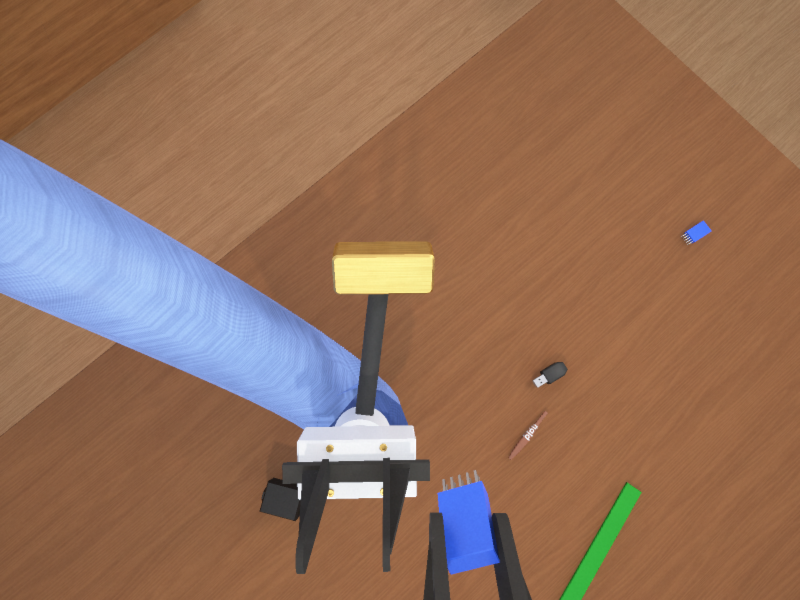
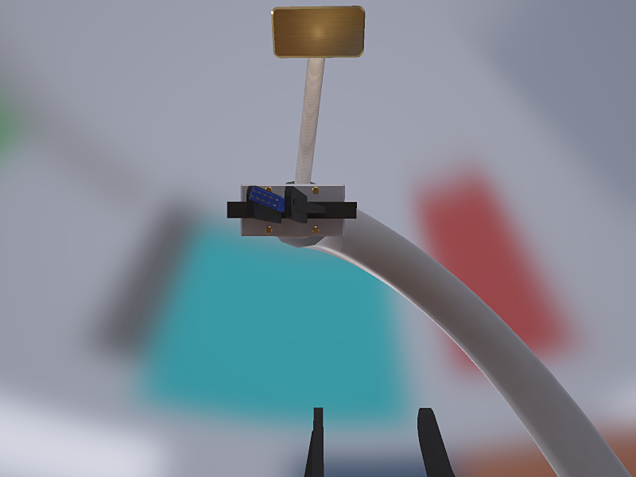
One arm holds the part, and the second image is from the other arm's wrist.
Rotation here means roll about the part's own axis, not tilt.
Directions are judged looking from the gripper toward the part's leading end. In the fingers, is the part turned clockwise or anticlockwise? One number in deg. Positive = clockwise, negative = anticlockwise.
-21

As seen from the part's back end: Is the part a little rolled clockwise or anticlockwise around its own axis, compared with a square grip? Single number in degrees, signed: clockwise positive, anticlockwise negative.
-21

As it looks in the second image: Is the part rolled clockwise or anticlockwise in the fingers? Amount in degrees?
clockwise, 21°

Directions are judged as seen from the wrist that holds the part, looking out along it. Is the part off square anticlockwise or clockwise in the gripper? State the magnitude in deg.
anticlockwise, 21°
